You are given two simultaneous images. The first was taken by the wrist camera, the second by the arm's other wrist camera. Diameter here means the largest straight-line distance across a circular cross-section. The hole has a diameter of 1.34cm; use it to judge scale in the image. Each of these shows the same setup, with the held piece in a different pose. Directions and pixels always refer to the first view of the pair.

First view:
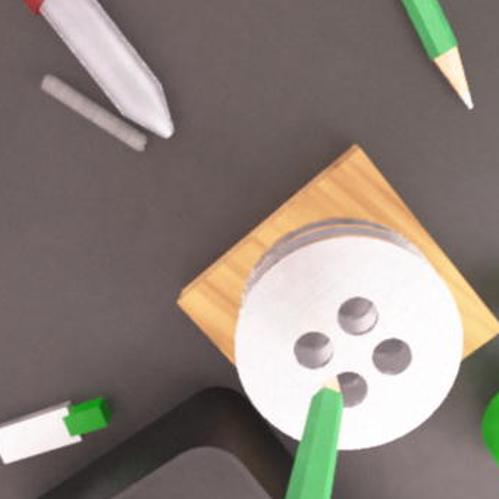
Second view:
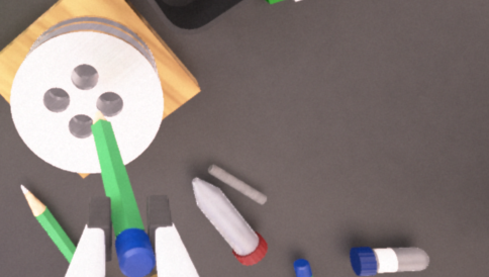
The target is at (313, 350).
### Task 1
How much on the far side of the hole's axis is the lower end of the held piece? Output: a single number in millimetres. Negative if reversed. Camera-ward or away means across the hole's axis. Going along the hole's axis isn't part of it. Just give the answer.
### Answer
+3.7
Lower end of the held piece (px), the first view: (333, 373)
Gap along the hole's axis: 12.7 mm

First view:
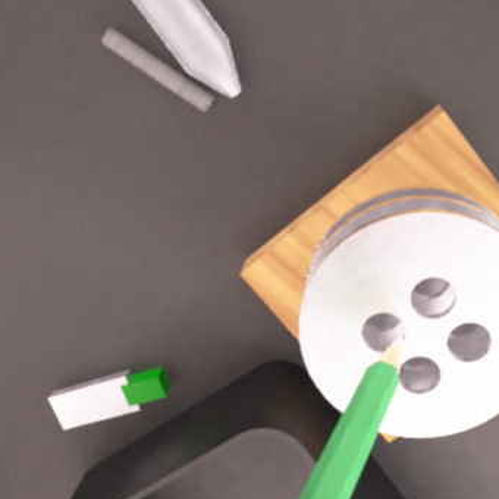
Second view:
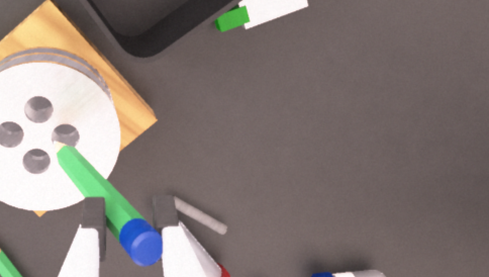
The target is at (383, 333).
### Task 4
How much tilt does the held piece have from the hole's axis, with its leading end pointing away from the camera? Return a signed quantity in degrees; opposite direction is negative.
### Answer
-3.8
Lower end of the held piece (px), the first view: (400, 339)
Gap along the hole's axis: 4.7 mm

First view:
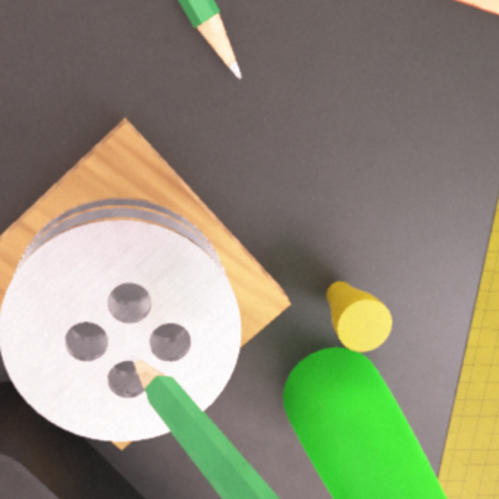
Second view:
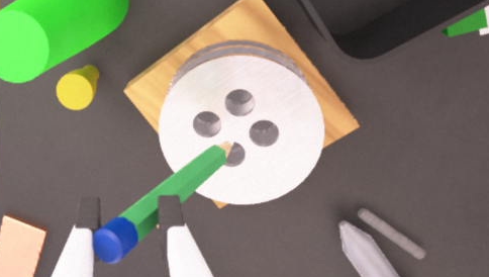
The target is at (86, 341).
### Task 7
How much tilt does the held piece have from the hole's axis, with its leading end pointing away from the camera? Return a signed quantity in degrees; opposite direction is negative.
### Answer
-2.7
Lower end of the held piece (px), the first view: (133, 356)
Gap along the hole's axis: 13.0 mm

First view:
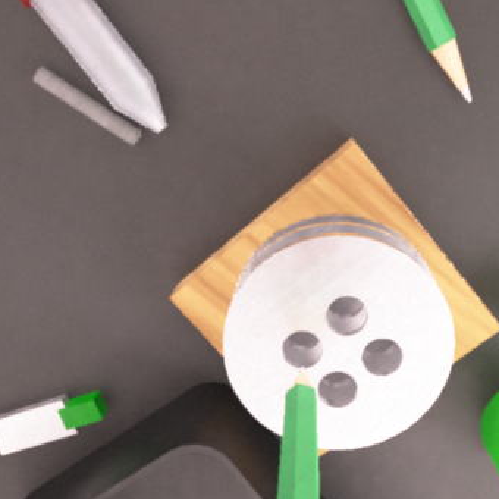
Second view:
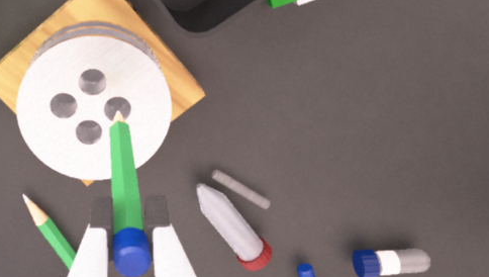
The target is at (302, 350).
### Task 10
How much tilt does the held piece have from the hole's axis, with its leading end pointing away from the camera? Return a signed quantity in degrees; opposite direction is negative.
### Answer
0.0
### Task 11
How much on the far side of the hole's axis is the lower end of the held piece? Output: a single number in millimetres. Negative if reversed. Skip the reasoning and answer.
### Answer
+2.5
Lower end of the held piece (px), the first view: (302, 368)
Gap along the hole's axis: 9.1 mm

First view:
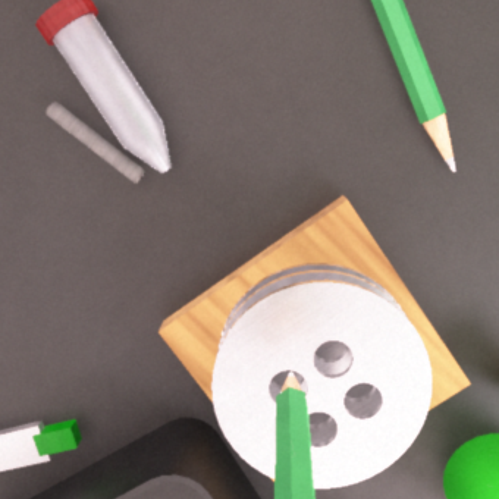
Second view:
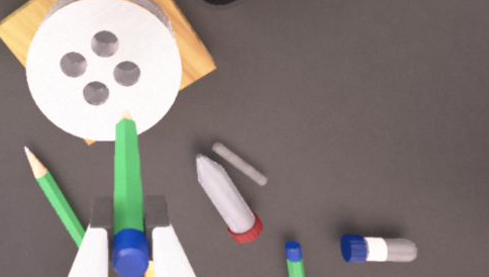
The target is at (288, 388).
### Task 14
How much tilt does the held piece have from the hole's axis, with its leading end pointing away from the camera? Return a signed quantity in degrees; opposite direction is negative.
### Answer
-3.2
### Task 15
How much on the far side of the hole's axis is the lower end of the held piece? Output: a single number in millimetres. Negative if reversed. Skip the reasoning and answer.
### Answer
-10.6
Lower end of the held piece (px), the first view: (291, 373)
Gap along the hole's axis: 14.9 mm
